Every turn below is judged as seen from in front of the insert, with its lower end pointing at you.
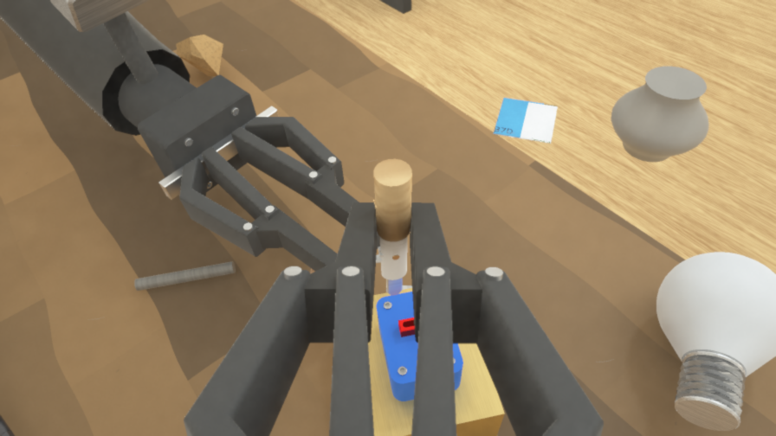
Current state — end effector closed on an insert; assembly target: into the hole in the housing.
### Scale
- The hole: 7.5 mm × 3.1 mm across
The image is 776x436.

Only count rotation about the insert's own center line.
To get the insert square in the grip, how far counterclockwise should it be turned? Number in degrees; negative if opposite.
12
